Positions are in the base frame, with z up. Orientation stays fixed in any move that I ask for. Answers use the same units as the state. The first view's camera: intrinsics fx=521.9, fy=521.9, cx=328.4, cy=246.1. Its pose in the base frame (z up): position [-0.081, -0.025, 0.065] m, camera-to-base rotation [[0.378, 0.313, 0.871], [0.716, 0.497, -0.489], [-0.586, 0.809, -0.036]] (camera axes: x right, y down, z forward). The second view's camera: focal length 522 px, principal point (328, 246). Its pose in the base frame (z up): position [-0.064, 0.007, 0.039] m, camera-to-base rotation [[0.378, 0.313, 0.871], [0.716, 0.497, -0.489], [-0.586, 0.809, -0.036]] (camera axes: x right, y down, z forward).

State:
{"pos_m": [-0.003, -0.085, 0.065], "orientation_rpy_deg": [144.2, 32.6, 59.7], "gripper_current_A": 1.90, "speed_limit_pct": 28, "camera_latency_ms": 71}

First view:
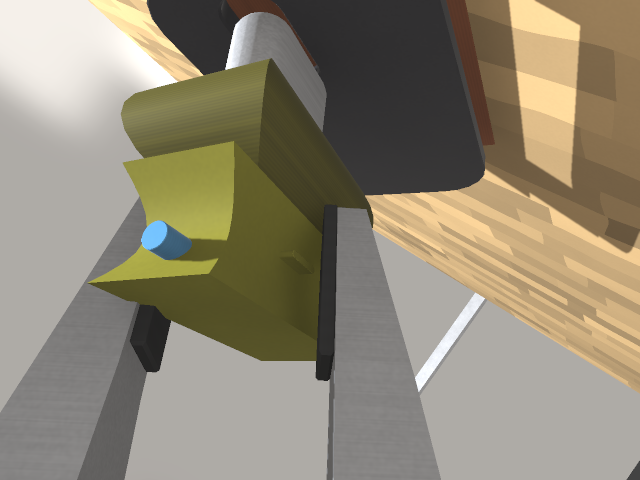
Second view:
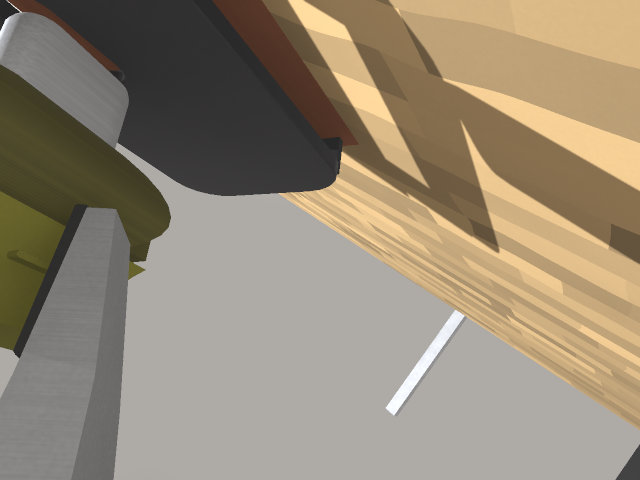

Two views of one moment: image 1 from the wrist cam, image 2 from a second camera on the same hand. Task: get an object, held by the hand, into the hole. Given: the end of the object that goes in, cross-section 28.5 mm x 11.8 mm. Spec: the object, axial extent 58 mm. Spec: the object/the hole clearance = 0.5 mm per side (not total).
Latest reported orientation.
[144.2, 32.6, 59.7]
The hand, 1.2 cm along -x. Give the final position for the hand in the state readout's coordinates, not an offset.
[-0.015, -0.085, 0.065]
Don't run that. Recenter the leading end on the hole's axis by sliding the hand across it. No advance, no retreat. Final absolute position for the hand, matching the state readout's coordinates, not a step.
[-0.005, -0.087, 0.066]
